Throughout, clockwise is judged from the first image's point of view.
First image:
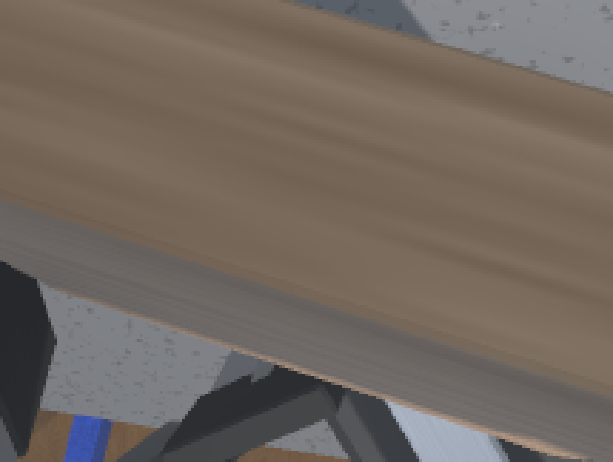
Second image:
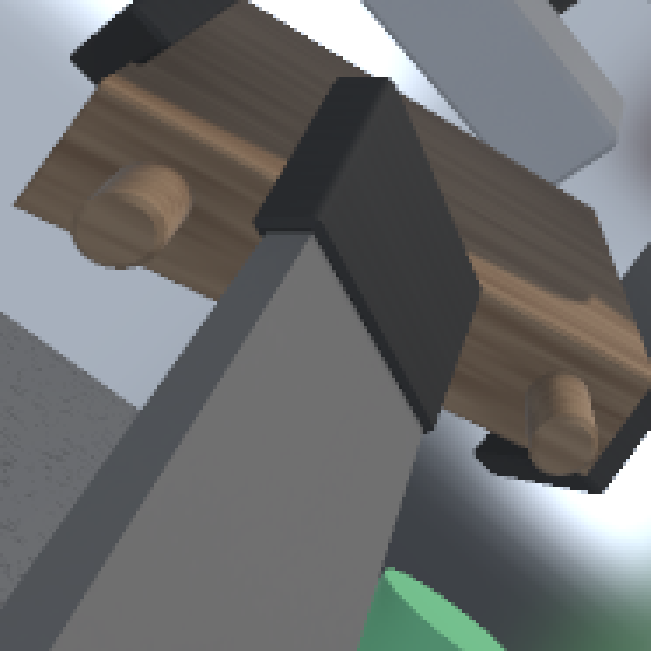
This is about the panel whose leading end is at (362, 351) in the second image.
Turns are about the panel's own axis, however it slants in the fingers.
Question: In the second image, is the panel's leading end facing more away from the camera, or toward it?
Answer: Toward

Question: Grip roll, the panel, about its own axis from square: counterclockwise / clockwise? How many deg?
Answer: Clockwise, 19°

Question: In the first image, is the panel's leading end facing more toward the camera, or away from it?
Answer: Away

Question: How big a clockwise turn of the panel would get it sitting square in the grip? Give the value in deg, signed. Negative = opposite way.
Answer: -19
